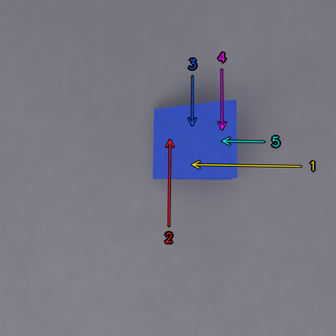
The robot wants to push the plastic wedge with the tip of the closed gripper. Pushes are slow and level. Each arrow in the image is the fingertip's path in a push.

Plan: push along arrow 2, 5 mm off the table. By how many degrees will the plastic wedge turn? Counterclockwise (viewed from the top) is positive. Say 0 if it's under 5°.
-44
